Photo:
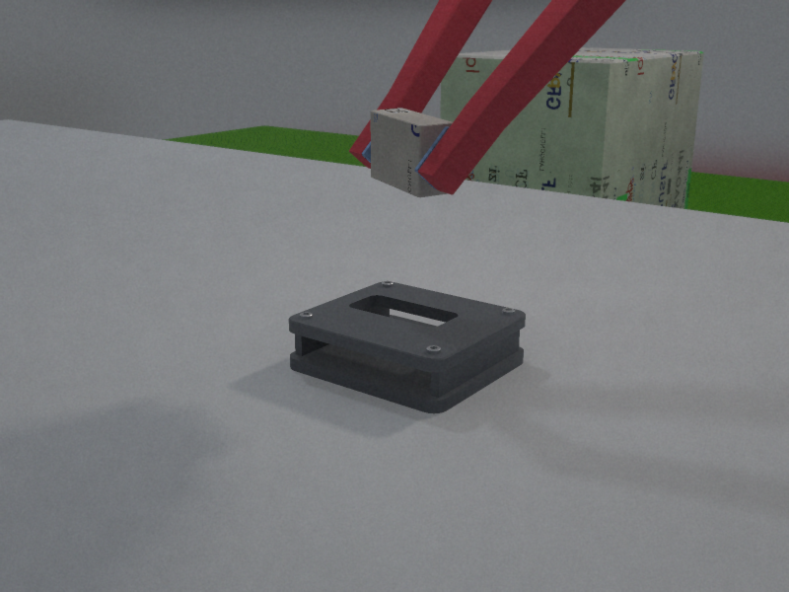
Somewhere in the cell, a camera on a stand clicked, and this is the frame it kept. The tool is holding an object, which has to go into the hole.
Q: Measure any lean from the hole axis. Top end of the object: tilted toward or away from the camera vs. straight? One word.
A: toward
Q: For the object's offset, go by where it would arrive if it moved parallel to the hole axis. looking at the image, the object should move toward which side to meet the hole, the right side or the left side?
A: the left side
